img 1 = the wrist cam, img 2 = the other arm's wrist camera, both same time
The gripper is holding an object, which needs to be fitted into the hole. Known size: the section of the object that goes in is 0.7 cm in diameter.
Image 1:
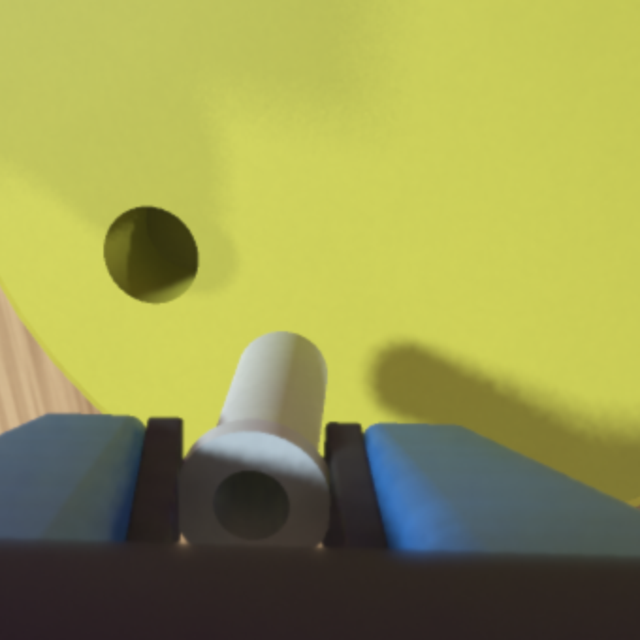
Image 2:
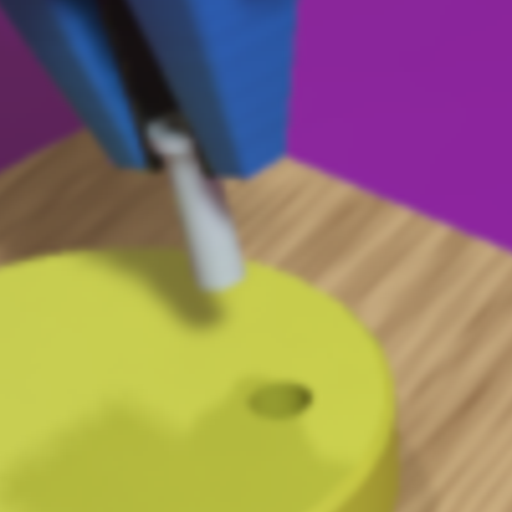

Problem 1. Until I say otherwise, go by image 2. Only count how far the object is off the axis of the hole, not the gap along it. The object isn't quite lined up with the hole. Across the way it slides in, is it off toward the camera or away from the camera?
away

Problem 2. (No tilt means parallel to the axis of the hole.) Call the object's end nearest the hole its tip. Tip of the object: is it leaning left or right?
Right.

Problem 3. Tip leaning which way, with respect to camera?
Toward the camera.

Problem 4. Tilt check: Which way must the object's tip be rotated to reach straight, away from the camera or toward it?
The tip must be rotated 5° away from the camera.

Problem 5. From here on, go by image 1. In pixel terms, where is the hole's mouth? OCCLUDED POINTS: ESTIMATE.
(150, 255)

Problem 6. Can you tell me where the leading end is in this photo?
(282, 374)

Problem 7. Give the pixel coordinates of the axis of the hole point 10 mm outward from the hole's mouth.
(111, 287)

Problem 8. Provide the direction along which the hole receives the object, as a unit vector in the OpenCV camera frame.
[0.24, -0.38, 0.89]

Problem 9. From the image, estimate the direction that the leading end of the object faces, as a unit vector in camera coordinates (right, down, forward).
[0.11, -0.36, 0.93]

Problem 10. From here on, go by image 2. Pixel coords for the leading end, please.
(219, 276)

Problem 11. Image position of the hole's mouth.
(280, 400)

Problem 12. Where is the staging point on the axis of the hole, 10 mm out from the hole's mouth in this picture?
(274, 338)

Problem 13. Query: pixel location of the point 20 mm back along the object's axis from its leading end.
(188, 147)

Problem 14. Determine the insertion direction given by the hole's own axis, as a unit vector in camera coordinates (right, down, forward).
[0.10, 0.85, 0.52]

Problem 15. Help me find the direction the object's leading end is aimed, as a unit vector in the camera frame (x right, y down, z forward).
[0.21, 0.87, 0.45]

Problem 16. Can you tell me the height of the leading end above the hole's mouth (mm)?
11.7 mm

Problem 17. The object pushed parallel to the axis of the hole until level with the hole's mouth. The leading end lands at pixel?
(228, 347)

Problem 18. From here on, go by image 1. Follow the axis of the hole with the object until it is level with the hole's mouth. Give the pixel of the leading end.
(311, 327)
